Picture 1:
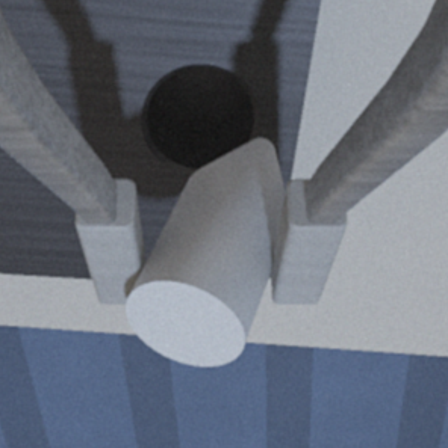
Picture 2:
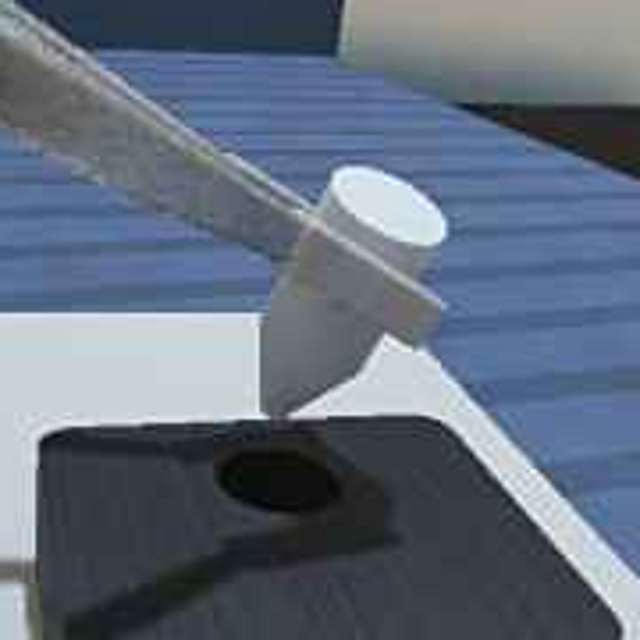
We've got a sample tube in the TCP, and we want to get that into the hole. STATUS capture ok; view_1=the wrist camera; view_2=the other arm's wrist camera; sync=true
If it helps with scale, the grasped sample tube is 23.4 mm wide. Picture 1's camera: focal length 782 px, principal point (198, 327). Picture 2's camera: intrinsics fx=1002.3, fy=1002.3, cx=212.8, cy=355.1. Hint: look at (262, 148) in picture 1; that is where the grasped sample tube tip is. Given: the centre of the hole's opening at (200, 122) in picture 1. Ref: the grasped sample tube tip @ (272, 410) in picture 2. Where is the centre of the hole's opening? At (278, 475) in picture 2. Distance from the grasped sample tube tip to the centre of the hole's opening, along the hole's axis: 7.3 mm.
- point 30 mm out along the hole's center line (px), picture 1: (200, 185)
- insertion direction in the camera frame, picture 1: [0.00, -0.63, 0.78]
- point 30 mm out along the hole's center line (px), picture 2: (296, 344)
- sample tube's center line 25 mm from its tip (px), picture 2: (320, 326)
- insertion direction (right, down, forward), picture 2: [-0.09, 0.90, 0.43]
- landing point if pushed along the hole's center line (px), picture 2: (268, 439)
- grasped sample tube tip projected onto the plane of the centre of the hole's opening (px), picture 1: (260, 134)

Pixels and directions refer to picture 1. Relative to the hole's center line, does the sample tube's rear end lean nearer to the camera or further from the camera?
further

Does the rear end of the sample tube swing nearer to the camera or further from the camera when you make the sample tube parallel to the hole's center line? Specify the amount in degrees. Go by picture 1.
9.6 degrees nearer

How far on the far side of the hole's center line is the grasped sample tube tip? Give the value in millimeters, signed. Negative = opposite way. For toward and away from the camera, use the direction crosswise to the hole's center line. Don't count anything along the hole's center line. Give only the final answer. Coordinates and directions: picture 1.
4.4

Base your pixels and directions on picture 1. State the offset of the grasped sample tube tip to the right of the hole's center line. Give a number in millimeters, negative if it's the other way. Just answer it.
13.7

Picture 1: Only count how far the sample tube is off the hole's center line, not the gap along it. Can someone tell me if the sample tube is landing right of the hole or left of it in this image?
It's landing right of it.

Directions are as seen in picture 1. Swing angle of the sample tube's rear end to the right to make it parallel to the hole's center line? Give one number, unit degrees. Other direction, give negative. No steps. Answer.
19.0

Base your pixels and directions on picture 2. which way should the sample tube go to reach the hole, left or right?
right

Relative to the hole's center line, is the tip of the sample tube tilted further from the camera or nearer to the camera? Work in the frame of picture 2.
further

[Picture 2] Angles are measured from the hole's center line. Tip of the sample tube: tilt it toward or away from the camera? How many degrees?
Toward, 12.3°
